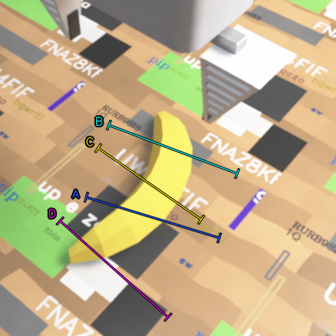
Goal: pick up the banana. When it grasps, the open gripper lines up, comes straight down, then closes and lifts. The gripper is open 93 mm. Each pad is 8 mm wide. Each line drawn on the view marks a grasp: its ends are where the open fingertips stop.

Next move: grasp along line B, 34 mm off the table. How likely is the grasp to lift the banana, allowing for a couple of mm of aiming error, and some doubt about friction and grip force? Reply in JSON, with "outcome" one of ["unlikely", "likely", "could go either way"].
{"outcome": "unlikely"}
